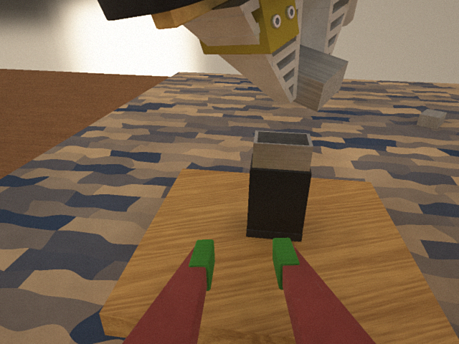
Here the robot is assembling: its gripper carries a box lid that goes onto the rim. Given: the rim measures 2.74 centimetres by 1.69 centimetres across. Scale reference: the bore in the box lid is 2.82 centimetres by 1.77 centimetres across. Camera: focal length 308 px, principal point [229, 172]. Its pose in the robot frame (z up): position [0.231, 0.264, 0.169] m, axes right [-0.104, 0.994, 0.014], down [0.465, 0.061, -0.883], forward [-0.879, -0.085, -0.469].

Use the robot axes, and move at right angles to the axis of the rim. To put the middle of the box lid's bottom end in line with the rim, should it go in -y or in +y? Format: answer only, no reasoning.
-y
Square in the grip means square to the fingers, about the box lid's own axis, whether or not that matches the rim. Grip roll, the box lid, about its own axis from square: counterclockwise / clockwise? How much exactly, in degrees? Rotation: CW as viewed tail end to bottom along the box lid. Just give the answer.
0°
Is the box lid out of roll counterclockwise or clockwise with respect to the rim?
Clockwise
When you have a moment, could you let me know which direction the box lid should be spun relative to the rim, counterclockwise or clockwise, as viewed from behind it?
Counterclockwise
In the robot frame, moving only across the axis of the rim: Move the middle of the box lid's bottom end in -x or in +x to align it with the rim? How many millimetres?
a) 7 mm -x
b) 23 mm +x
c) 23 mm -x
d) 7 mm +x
d
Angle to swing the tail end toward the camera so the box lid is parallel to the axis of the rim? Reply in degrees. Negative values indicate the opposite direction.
-21
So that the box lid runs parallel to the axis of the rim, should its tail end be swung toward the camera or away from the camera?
Away
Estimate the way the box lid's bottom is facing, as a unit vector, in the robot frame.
[-0.36, -0.02, -0.93]
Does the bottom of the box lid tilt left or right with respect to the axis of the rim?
Left
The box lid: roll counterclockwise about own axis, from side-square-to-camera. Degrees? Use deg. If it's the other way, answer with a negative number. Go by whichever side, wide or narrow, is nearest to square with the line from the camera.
-25
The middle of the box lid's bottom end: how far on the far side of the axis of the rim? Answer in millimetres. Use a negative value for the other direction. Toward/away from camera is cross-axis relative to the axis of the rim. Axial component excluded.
8
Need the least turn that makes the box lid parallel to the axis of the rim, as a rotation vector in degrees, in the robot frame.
[1, -21, 0]
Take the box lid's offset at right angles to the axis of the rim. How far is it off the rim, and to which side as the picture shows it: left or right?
4 mm to the right
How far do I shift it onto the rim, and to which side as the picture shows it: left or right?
4 mm to the left
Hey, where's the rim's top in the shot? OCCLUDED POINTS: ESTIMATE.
[282, 138]
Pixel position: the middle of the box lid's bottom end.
[297, 87]
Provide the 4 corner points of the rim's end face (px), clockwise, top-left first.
[255, 130], [309, 133], [313, 146], [253, 143]
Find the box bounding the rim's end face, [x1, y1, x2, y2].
[253, 130, 313, 146]
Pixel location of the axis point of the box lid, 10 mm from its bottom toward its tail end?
[301, 68]
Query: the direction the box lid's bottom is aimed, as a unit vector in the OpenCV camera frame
[0.01, 0.65, 0.76]
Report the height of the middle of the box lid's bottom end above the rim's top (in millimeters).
23 mm
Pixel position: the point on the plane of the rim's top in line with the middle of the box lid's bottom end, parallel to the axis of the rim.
[292, 133]
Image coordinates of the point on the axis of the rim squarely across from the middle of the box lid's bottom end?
[287, 90]
